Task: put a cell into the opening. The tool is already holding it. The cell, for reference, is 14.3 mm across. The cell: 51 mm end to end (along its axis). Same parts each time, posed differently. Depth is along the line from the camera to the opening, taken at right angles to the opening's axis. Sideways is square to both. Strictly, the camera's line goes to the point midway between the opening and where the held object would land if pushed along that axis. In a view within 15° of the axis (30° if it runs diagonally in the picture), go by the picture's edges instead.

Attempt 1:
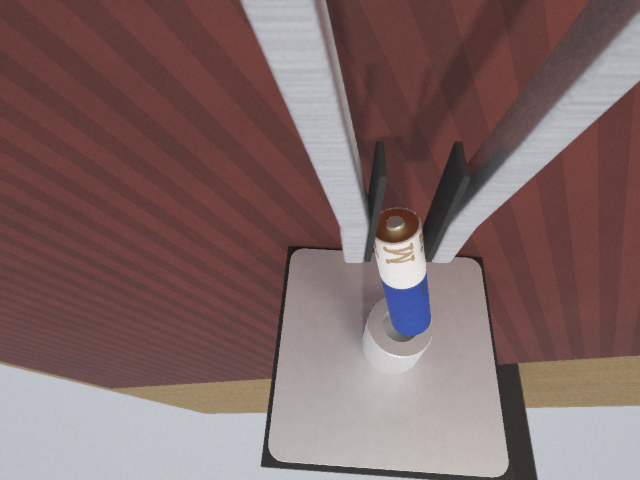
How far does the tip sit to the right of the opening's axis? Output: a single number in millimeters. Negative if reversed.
2.5
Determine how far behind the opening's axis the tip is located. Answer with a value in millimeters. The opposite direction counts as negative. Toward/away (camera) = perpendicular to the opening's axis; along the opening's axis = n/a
-5.4
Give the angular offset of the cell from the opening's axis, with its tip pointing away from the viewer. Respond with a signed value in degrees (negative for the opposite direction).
-3.0
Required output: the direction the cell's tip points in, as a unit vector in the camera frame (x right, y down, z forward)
[0.23, 0.65, 0.72]
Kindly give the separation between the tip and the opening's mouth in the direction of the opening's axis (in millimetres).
23.2

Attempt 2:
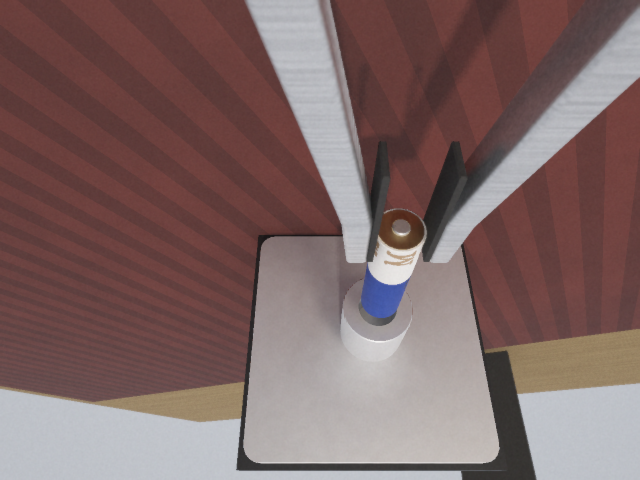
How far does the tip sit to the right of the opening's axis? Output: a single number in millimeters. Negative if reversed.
0.0
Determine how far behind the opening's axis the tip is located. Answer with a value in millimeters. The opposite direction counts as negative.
0.0
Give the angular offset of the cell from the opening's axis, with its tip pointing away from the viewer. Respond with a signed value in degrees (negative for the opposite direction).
0.0
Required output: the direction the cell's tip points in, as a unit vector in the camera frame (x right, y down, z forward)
[0.00, 0.51, 0.86]
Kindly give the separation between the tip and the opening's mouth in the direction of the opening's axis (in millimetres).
7.5

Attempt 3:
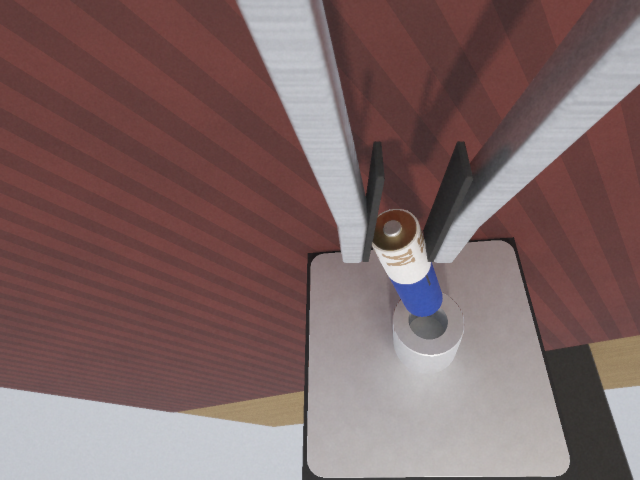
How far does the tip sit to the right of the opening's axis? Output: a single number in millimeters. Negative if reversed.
-2.9
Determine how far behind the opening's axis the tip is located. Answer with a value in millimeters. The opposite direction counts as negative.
3.4
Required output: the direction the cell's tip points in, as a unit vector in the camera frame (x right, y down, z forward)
[0.35, 0.49, 0.80]
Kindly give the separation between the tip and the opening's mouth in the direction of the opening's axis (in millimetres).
13.0

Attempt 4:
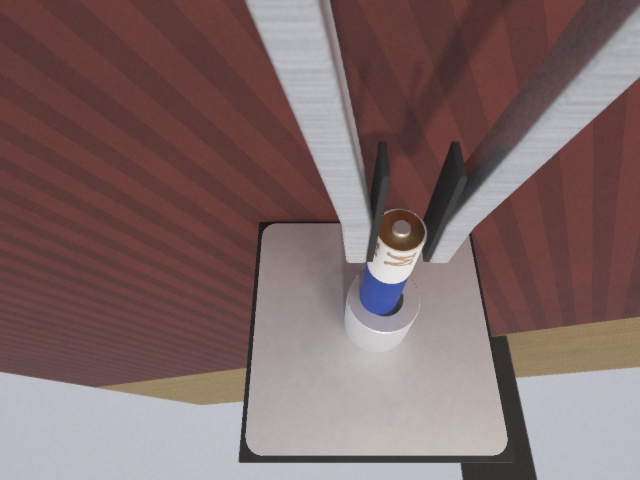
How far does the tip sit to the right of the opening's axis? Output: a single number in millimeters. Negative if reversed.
-2.0
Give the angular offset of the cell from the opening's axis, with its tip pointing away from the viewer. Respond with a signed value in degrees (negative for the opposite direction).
-0.3
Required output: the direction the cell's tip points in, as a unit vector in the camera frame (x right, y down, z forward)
[-0.01, 0.48, 0.88]
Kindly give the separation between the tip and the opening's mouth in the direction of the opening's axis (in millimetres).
0.2

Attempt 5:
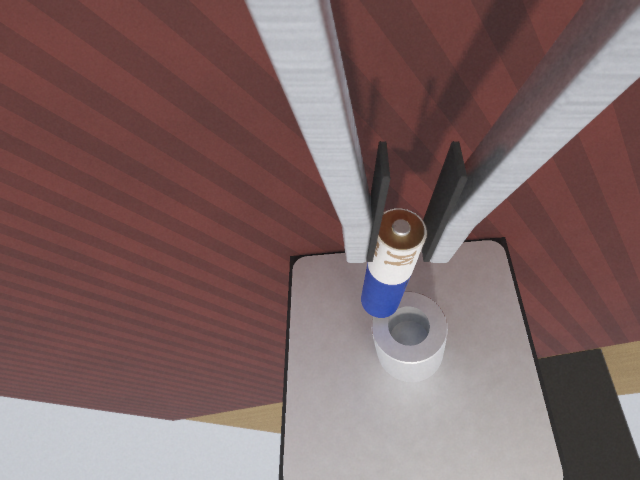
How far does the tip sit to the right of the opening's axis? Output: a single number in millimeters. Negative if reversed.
-9.5
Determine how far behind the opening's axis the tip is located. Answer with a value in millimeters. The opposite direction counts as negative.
9.5
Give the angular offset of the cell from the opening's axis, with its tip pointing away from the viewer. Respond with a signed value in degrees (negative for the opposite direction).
1.2
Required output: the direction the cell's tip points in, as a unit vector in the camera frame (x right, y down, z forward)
[0.00, 0.51, 0.86]
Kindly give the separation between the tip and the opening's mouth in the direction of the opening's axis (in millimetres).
3.2

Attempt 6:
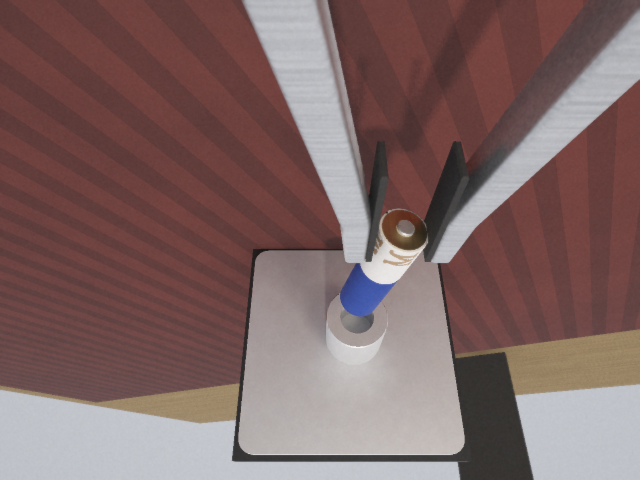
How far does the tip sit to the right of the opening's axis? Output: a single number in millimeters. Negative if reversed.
-0.8
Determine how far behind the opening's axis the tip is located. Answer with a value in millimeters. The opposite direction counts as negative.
-4.4
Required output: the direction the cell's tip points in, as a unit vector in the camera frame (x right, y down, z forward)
[-0.18, 0.50, 0.85]
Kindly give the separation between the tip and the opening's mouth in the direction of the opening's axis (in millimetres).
30.5

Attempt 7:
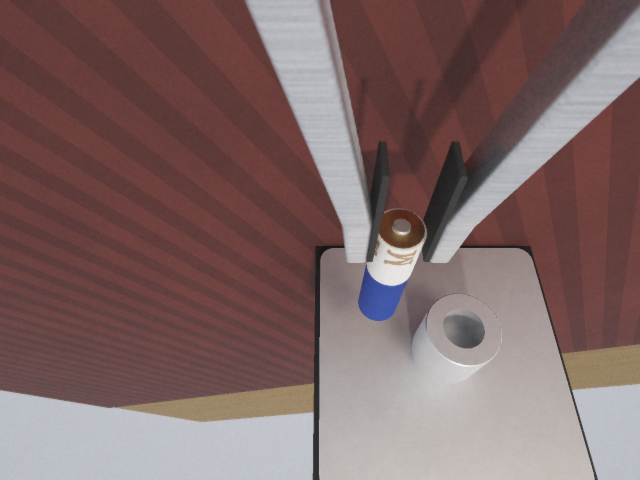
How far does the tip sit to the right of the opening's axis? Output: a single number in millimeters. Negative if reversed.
-31.0
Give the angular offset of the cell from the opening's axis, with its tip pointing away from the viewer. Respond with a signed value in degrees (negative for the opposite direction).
-2.4
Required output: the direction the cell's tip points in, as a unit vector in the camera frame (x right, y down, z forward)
[-0.03, 0.54, 0.84]
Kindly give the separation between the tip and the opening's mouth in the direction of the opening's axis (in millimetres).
0.4
